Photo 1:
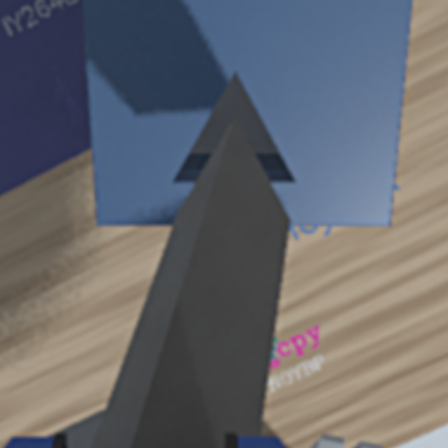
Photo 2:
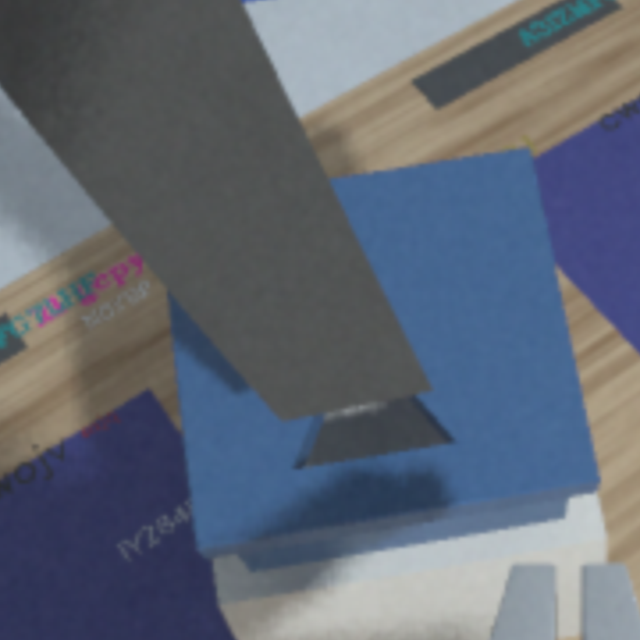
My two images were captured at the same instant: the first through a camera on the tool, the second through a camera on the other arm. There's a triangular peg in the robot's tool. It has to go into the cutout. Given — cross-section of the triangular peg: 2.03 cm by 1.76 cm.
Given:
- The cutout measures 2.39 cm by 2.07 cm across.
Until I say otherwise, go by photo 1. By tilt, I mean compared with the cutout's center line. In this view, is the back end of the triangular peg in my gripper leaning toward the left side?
Yes
